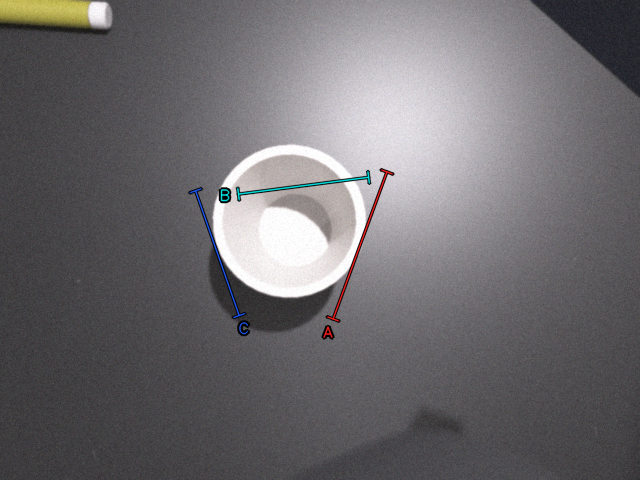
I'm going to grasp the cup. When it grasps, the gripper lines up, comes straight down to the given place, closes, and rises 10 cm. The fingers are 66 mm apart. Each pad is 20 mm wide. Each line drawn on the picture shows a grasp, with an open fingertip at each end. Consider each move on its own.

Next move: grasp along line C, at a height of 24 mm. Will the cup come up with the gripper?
No

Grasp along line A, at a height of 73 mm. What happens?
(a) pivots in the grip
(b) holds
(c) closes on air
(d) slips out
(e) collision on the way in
c
